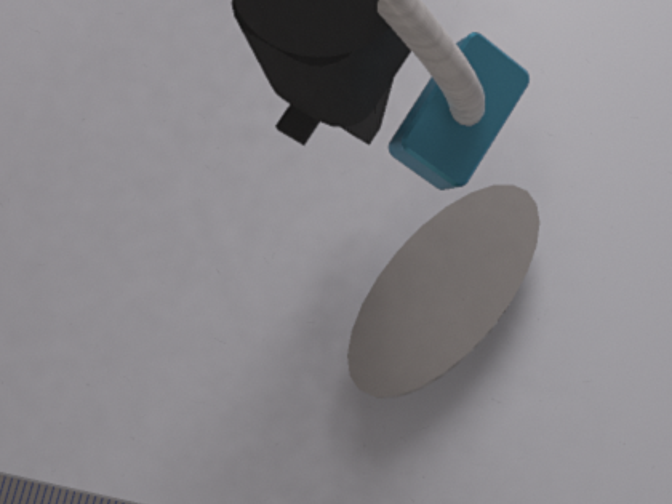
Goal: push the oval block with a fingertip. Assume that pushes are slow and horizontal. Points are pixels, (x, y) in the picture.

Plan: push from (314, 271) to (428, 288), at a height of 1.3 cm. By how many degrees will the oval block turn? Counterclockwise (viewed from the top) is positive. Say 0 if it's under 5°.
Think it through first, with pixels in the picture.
In the picture, it goes mostly right.
The center of mass is at (445, 292).
The push's line passes through the center of mass.
Pushing right, through the center of mass, slides it with almost no turn.
Answer: 0
